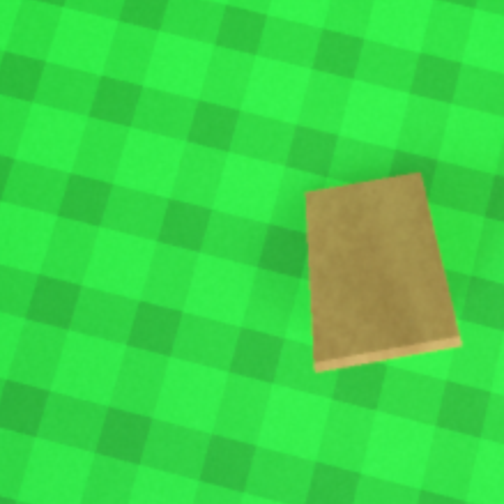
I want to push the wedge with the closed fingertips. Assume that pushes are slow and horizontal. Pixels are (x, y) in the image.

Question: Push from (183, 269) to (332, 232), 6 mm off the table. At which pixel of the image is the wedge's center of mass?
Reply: (379, 282)

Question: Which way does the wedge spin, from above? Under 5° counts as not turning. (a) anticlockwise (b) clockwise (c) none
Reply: b
